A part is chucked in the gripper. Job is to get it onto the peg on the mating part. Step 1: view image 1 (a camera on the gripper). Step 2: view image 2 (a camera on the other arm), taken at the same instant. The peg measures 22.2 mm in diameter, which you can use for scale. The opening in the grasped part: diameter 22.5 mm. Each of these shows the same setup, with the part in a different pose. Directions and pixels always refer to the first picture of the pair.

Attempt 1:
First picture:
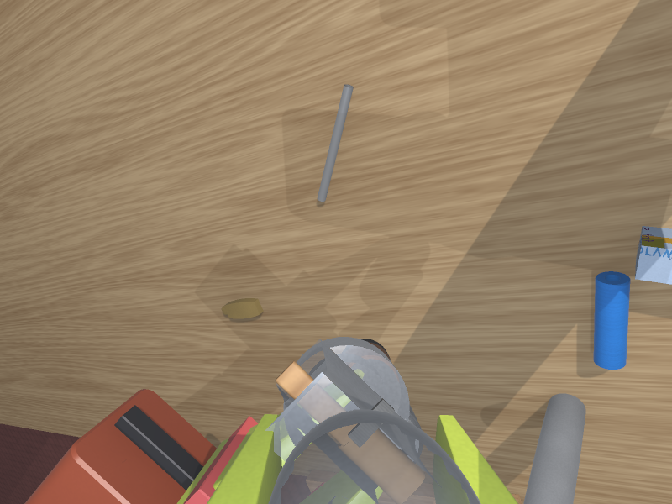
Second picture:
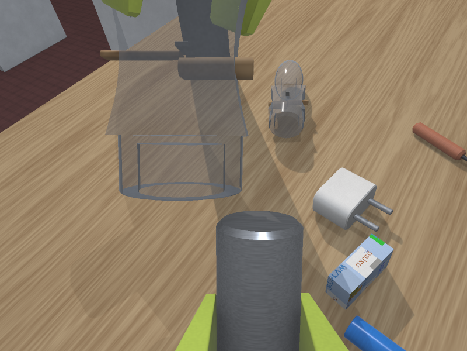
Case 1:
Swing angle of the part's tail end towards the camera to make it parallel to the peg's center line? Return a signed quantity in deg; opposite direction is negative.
-1
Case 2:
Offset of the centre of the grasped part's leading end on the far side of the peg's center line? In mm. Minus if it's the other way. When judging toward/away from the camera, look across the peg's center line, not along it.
-18
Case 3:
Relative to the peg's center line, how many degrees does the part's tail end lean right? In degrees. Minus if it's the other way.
2

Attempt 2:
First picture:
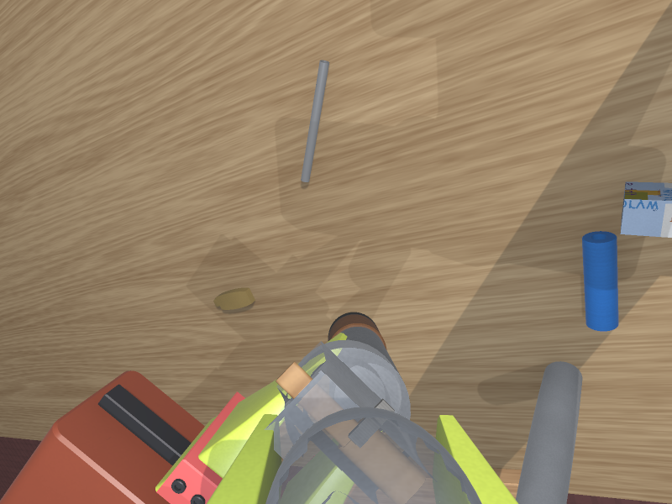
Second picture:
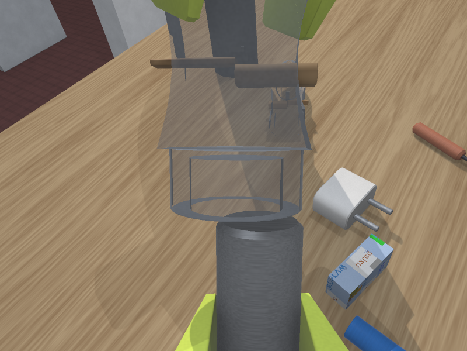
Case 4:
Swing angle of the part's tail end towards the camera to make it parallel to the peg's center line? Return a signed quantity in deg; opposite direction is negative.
-2
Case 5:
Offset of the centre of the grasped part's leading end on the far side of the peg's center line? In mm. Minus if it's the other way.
-2
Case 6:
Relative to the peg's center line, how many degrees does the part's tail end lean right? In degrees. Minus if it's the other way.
2

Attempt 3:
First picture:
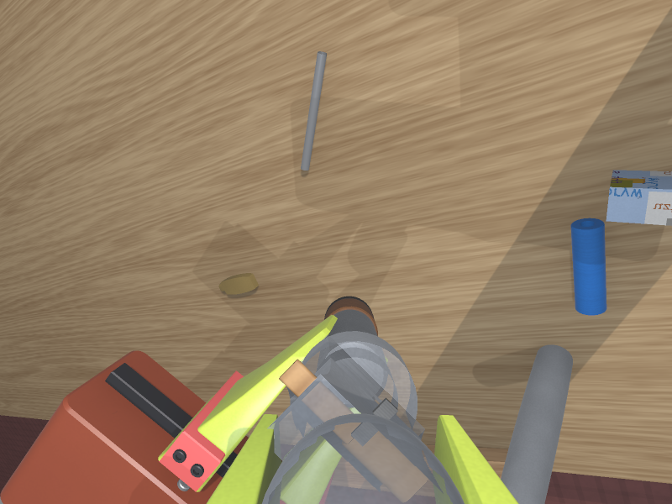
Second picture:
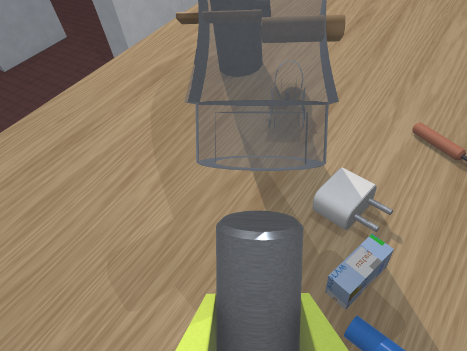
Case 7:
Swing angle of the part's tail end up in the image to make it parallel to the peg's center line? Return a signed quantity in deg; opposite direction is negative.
0
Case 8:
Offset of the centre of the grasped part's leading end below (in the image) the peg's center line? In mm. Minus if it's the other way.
0
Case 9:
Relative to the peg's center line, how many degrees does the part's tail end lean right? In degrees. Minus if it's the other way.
0

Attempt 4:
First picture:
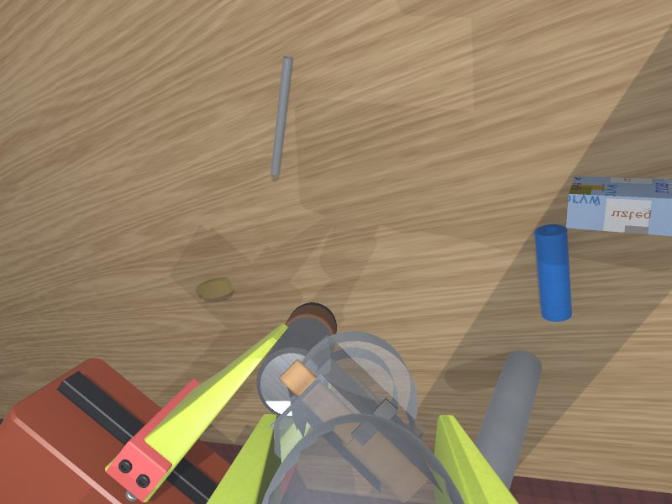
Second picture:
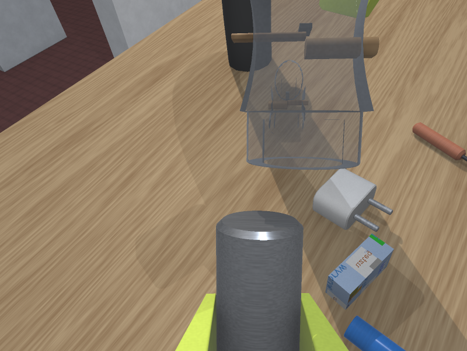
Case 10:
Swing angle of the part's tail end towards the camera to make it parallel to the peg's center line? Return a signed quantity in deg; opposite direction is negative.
0
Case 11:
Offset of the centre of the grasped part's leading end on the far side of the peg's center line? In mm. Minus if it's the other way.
-6
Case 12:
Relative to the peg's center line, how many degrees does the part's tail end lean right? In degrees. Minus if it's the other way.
0
